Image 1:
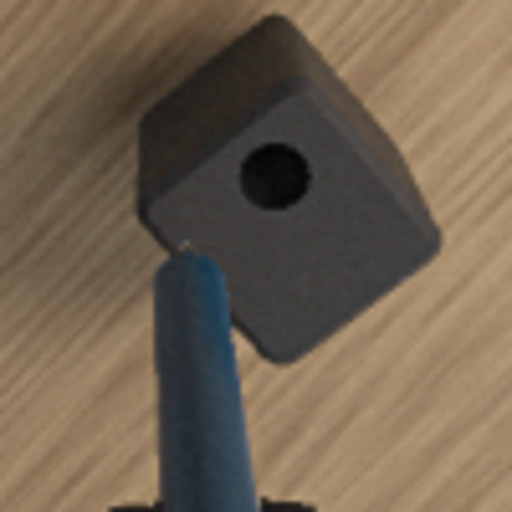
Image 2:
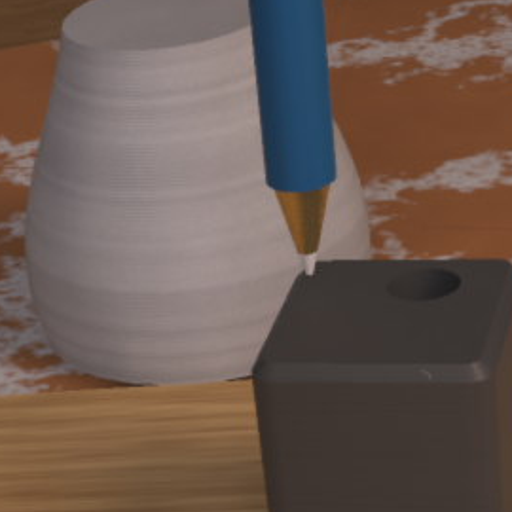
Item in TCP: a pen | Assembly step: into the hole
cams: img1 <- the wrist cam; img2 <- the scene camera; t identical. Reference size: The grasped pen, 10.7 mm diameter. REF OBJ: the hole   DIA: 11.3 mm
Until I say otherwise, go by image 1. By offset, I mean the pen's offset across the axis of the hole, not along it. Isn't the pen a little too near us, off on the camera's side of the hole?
No
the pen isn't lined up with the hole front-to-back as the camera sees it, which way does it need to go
forward, toward the camera
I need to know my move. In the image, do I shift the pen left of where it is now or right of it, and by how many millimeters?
Right of it, 15.4 mm
